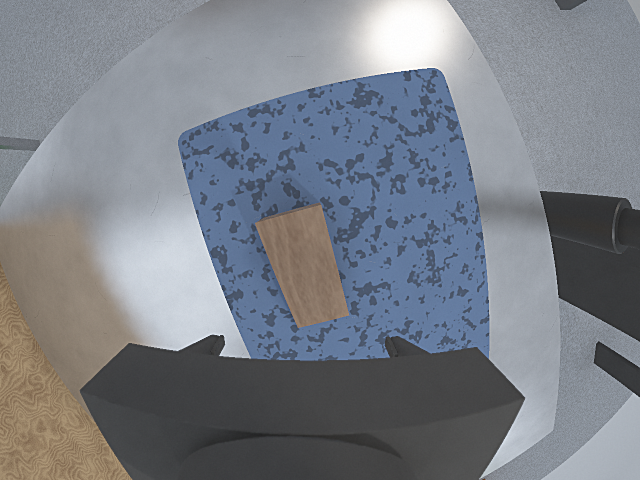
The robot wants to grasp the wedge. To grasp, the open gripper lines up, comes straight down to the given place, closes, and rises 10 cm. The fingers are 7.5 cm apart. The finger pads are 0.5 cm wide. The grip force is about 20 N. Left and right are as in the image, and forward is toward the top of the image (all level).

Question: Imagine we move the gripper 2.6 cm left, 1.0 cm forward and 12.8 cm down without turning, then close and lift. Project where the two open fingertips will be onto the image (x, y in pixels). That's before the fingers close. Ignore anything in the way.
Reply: [237, 256] and [321, 256]

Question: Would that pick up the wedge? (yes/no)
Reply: no

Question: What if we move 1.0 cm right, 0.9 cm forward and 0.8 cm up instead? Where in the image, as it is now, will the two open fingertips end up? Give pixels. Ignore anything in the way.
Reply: [239, 333] and [413, 331]

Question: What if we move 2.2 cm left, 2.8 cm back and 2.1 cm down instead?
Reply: [205, 359] and [333, 365]

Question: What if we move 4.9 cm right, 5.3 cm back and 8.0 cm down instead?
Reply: [322, 347] and [412, 342]

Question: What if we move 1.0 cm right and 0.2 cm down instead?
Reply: [247, 338] and [404, 336]
